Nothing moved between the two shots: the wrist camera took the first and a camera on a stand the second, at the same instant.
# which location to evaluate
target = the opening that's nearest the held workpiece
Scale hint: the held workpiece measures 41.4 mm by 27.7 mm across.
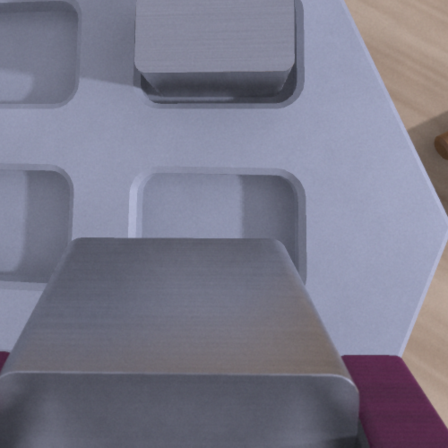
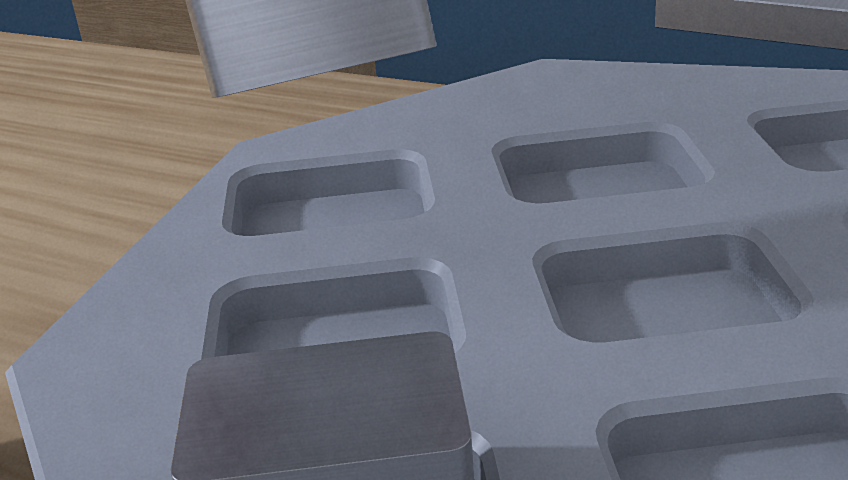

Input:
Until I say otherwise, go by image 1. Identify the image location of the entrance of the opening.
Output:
(215, 233)
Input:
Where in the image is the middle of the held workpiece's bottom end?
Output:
(175, 305)
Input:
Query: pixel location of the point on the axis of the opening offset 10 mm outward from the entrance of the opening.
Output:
(213, 236)
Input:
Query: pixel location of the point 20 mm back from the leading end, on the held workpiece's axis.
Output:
(175, 380)
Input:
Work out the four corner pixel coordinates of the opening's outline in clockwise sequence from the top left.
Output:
(136, 172), (298, 175), (300, 299), (132, 289)
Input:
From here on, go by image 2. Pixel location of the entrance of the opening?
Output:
(332, 316)
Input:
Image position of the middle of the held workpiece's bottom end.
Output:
(326, 68)
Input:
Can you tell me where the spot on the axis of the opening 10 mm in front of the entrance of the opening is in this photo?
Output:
(327, 275)
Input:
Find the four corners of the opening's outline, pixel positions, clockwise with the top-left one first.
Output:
(221, 283), (439, 258), (460, 353), (207, 383)
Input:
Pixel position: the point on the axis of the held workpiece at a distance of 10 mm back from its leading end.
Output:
(314, 15)
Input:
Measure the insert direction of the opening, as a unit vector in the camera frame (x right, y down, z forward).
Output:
[0.07, 0.86, 0.51]
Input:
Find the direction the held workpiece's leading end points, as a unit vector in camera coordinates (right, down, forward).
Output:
[0.22, 0.95, 0.23]
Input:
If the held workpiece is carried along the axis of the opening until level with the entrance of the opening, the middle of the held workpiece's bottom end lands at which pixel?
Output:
(355, 290)
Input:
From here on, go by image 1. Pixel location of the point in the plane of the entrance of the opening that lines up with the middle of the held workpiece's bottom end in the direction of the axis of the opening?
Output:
(197, 262)
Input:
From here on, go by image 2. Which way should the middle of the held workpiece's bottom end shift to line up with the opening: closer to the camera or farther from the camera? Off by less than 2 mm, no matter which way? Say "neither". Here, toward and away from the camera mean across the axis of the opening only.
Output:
closer
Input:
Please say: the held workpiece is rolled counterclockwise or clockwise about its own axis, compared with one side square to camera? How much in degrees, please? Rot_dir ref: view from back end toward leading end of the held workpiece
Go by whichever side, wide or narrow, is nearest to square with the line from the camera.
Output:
3 degrees clockwise
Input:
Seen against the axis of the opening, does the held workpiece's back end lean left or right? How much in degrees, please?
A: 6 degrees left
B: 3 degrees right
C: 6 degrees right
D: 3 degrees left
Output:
A
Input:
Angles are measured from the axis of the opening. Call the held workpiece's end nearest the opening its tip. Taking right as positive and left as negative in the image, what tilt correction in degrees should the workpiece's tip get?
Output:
-6°
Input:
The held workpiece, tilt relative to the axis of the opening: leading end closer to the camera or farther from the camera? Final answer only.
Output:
closer
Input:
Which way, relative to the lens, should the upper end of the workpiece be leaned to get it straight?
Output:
Toward the lens
